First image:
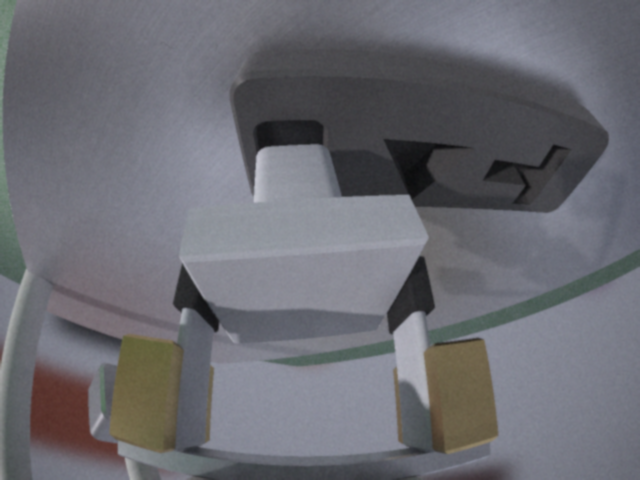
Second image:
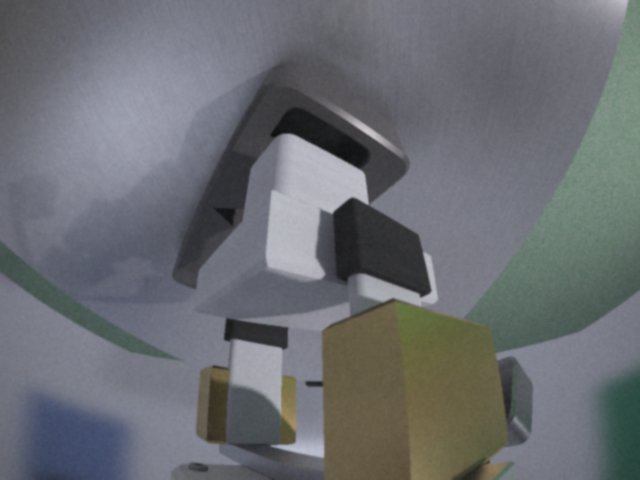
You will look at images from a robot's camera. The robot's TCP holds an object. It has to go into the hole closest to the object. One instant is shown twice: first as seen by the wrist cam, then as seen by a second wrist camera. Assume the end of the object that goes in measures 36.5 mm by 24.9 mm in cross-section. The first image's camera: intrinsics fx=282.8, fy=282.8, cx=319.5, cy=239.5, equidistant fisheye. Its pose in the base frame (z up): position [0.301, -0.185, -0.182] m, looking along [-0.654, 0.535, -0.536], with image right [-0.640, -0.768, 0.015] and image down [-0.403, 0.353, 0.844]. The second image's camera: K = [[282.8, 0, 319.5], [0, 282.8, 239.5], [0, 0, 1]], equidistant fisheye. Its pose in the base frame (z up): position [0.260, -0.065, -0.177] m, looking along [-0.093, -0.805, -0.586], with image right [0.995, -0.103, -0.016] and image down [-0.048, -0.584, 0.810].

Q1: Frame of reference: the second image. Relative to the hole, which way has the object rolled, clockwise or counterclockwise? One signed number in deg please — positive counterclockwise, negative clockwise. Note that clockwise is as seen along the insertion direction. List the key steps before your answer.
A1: Across its leading end, its midline runs from (262, 153) to (347, 192)
Matched to the hole, that would run from (261, 154) to (348, 191)
So it's rolled about 2° clockwise
Final answer: -2

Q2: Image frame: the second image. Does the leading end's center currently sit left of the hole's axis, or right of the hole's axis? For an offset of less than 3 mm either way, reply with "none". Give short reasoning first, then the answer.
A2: Leading end at (308, 173), hole at (315, 152)
Gap along the axis ≈ 12.7 mm
Pushed straight in, it lands at (309, 152)
Its miss has a component of 5.5 px left
Scale that way ≈ 2.61 px/mm
Offset = 5.5 / 2.61 = 2.1 mm
Final answer: none

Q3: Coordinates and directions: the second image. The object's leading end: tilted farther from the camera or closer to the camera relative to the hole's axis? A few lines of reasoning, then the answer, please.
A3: Leading end at (308, 173)
30 mm back along its center line: (307, 251)
If it were straight, that would be at (304, 243)
The difference has a component of 8.8 px farther from the camera
At about 1.94 px/mm, that's 8.8 / 1.94 = 4.5 mm
Its tail end leans asin(4.5 / 30) = 9° that way, so its leading end points closer to the camera
Final answer: Closer

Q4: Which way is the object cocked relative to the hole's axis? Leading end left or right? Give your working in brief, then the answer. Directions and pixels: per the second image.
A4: Leading end at (308, 173)
30 mm back along its center line: (307, 251)
If it were straight, that would be at (304, 243)
The difference has a component of 3.7 px right
At about 3.46 px/mm, that's 3.7 / 3.46 = 1.1 mm
Its tail end leans asin(1.1 / 30) = 2° that way, so its leading end points left
Final answer: Left
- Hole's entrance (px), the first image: (292, 160)
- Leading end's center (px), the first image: (293, 187)
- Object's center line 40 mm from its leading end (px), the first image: (303, 281)
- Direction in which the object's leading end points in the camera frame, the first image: [-0.13, -0.78, 0.62]
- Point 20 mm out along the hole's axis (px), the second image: (313, 188)
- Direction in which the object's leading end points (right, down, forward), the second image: [-0.01, -0.89, 0.45]
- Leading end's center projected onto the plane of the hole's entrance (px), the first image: (295, 164)

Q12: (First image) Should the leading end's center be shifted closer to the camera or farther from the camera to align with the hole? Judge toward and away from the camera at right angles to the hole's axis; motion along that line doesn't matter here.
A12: Closer

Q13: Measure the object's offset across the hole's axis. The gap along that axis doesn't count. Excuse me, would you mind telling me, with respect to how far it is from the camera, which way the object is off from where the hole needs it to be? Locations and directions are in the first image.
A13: Too far from the camera
